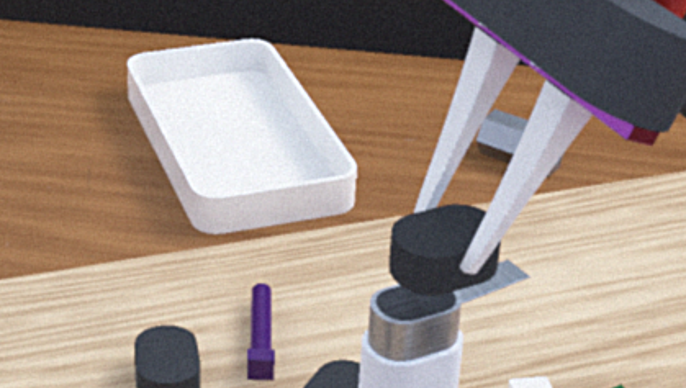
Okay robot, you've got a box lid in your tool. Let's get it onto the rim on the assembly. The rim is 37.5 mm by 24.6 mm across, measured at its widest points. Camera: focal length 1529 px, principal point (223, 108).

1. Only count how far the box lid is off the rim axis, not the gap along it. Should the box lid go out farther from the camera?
Yes

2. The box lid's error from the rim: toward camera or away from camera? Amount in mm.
Toward camera, 3.5 mm.

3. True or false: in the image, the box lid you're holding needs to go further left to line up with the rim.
True

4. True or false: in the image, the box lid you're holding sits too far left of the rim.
False

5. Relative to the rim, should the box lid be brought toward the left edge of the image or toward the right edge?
It should be brought toward the left edge.
